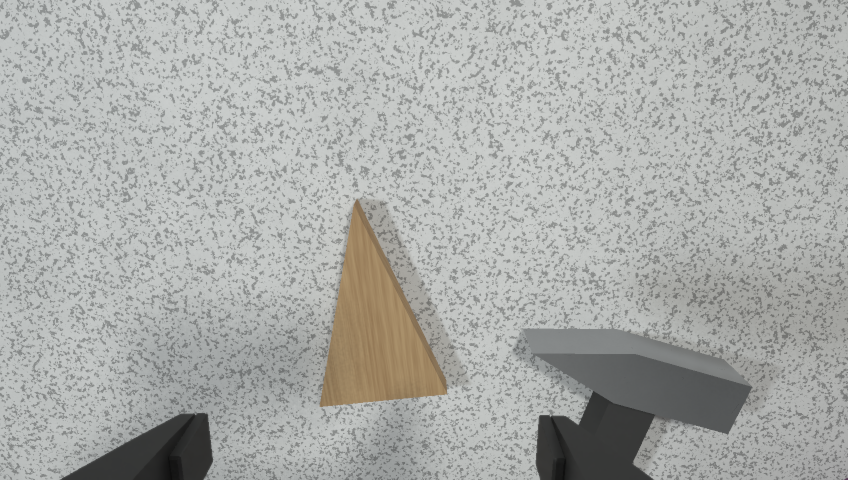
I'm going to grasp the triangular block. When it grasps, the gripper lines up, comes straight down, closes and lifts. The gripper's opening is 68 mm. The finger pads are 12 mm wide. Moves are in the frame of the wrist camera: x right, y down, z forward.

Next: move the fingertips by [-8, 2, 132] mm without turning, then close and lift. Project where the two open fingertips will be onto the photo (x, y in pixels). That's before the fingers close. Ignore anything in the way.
[303, 339] and [459, 340]

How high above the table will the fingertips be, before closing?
7 mm

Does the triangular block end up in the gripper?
Yes.

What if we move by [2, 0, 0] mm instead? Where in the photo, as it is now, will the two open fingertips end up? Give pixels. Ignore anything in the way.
[220, 436] and [545, 438]
